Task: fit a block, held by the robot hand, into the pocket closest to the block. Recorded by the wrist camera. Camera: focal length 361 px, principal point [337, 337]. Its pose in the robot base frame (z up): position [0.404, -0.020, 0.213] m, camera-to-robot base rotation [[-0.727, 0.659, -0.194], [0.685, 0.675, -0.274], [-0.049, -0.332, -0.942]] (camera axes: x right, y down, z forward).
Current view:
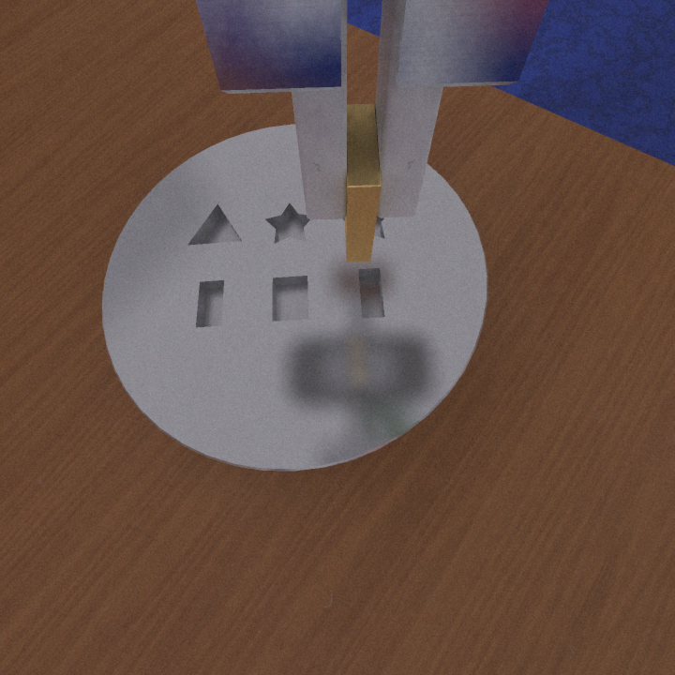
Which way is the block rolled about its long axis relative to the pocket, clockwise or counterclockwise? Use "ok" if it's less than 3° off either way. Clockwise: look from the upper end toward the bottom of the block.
ok
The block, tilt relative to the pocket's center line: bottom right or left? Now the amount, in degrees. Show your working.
Bottom at [356, 228]
30 mm back along its center line: [361, 144]
If it were straight, that would be at [357, 141]
The difference has a component of 5.0 px right
At about 4.68 px/mm, that's 5.0 / 4.68 = 1.1 mm
Its upper end leans asin(1.1 / 30) = 2° that way, so its bottom points left
Answer: Left, 2°
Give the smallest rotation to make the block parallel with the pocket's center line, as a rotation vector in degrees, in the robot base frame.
[3, 0, 0]
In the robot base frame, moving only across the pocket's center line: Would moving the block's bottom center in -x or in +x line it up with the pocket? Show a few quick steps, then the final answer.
Move right ≈ 6.3 mm, along [-0.68, 0.73, 0.00]
Move away from the camera ≈ 11.7 mm, along [-0.73, -0.68, 0.00]
x: 6.3 × -0.68 + 11.7 × -0.73 = -12.8 mm
Answer: -x
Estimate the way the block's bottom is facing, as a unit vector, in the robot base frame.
[0.00, -0.04, -1.00]
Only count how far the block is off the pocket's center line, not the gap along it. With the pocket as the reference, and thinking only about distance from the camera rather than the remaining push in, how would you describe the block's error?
Closer to the camera than the target
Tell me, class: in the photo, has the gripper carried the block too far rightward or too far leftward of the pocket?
It has carried it too far leftward.
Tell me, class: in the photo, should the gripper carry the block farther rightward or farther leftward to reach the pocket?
It should carry it farther rightward.
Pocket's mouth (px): [371, 292]
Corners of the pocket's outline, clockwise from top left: [358, 269], [379, 267], [384, 317], [362, 318]
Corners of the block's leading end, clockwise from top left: [344, 196], [366, 196], [370, 261], [346, 262]
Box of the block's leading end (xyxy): [344, 196, 370, 262]
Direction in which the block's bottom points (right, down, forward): [0.02, 0.30, 0.95]
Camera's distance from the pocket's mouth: 17.2 cm
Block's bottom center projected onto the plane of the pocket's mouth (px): [356, 314]
